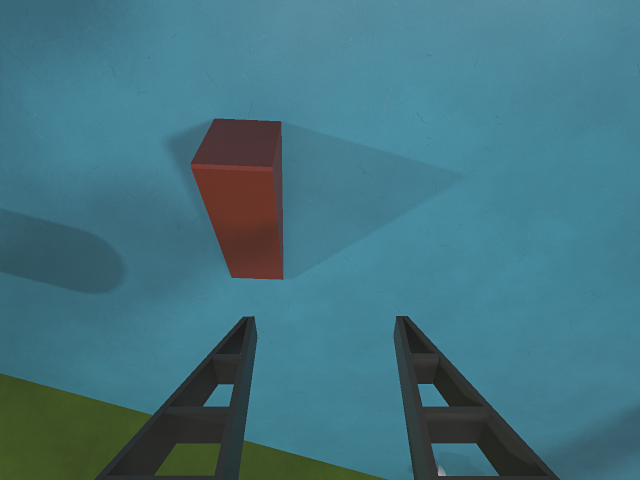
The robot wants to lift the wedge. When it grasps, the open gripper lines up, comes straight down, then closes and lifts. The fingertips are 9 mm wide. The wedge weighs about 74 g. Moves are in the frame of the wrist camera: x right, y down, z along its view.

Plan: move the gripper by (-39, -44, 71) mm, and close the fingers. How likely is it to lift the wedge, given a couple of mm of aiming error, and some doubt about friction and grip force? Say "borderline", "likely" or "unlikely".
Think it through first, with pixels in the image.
Open fingertips: (196, 202) and (284, 201)
Their height above the table: 27 mm
Way in: clear.
The fingers overlap it by 9 mm from their tips.
Width at the pads: 32 mm
Once gripped, the pads press on it head-on.
Weight: about 74 g
Center of mass: (248, 200), 7 mm horizontally from the middle of where it's gripped
The pads can hold that.
Answer: likely

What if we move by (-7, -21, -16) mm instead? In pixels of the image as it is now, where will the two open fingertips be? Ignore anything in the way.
(221, 258) and (380, 258)

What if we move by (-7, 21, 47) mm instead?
(255, 354) and (356, 354)
